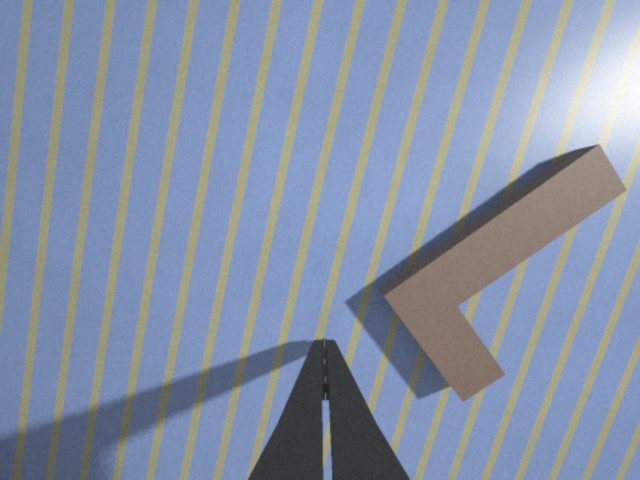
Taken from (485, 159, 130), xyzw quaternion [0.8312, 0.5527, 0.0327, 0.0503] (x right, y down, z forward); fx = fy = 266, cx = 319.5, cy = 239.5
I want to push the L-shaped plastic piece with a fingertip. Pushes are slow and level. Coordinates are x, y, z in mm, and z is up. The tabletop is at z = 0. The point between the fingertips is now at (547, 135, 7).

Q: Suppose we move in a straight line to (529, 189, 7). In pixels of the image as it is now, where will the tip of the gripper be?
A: (415, 269)

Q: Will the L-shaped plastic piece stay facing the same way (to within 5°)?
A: No
